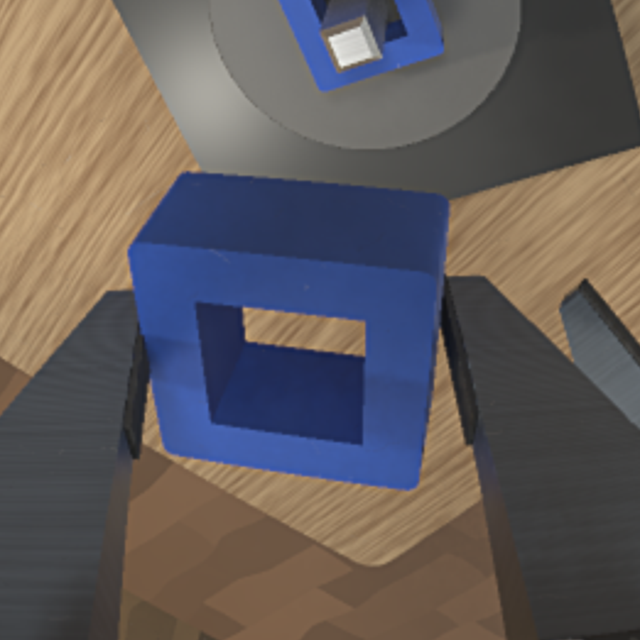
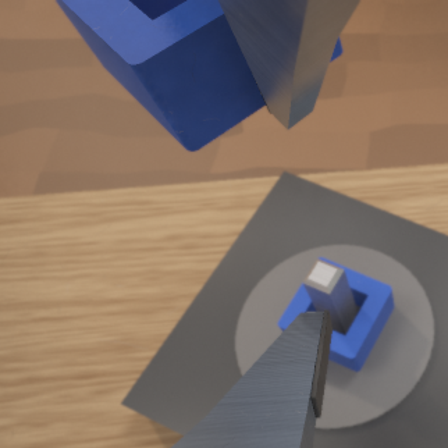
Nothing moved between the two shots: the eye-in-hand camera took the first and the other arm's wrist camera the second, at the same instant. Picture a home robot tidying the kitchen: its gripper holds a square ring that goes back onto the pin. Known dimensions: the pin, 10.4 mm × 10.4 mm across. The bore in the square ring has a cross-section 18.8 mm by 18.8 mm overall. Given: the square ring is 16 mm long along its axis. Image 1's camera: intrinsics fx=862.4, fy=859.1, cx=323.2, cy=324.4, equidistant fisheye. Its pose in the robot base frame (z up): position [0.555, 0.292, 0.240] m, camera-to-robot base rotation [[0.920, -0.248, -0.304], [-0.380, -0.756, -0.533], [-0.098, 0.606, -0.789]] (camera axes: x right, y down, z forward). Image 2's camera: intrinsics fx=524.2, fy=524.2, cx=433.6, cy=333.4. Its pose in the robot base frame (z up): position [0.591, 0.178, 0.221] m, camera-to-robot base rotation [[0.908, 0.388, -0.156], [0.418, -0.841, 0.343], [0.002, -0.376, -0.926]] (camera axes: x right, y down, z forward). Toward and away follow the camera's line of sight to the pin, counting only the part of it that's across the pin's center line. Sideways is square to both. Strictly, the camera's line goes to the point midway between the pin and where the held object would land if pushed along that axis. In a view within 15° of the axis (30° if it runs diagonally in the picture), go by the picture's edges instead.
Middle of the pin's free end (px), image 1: [350, 47]
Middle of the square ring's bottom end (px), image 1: [312, 293]
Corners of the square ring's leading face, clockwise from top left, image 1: [176, 169], [451, 193], [432, 403], [201, 373]
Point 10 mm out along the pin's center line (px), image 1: [346, 63]
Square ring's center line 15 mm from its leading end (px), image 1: [284, 370]
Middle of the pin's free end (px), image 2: [322, 273]
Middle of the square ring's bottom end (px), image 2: [221, 59]
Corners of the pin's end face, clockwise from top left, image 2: [318, 261], [337, 269], [326, 286], [307, 278]
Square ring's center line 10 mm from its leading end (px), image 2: [194, 5]
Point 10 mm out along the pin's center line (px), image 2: [316, 258]
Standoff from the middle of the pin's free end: 87 mm
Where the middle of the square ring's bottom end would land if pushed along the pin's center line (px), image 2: [318, 281]
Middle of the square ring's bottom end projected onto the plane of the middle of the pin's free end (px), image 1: [356, 60]
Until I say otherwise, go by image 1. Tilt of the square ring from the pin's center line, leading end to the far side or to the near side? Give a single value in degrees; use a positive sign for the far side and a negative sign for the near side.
-2
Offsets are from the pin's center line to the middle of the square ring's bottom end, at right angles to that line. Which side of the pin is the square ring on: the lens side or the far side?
the far side
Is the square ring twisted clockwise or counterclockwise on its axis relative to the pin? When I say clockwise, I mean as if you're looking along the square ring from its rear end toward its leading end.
Clockwise
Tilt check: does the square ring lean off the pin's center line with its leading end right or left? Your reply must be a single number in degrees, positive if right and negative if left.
6
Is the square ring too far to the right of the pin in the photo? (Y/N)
Y
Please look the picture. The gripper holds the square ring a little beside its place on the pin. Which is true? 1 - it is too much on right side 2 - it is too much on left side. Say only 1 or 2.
1
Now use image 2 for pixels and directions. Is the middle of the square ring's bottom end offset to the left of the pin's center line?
Yes
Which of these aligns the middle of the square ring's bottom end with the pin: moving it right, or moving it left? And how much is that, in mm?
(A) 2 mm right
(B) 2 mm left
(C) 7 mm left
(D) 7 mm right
A
